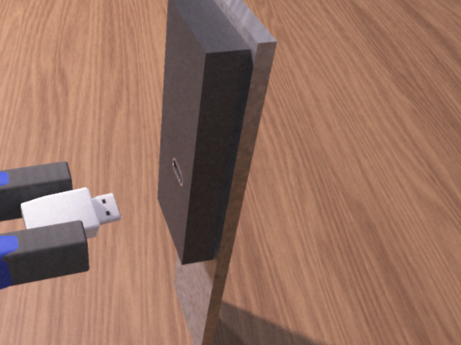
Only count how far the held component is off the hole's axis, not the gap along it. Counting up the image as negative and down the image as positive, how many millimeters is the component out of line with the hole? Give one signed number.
+7.0 mm
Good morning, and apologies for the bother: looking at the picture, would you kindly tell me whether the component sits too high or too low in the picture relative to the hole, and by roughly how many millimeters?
Too low, by 7.0 mm
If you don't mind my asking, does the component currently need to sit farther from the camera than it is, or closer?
closer
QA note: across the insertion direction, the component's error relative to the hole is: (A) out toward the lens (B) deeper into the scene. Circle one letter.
B
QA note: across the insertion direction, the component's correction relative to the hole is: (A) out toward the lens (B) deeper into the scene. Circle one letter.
A
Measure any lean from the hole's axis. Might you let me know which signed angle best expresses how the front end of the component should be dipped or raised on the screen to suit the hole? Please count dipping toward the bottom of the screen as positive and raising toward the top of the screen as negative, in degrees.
+4°
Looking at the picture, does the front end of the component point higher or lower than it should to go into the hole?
higher
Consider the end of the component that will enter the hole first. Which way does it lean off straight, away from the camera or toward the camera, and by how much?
Away from the camera, 8°
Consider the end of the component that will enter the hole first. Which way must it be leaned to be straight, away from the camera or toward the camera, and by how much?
Toward the camera, 8°
